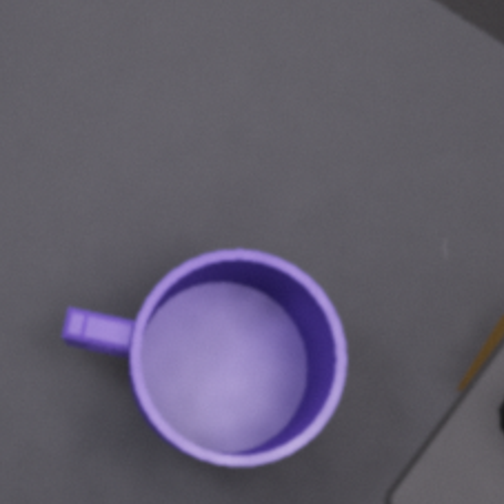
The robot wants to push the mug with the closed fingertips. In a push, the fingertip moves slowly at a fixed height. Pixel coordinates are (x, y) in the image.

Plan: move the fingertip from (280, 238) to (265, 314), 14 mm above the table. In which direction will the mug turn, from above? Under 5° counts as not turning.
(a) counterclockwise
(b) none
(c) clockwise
c
